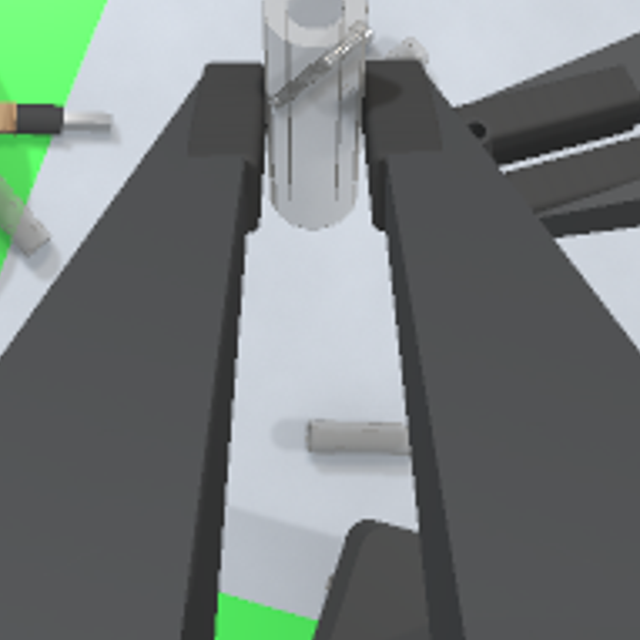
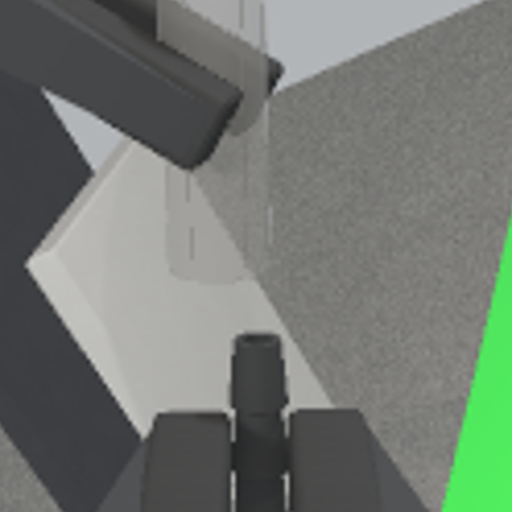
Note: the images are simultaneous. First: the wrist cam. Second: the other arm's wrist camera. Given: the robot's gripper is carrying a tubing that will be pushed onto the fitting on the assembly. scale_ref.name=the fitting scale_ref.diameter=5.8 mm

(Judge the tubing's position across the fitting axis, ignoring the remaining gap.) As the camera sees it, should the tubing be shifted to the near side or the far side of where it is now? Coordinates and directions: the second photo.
the near side
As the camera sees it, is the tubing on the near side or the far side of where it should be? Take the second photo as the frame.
the far side
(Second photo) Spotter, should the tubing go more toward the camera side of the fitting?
Yes
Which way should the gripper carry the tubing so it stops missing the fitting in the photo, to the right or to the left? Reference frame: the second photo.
It should carry it to the right.
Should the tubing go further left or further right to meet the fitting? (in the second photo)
right
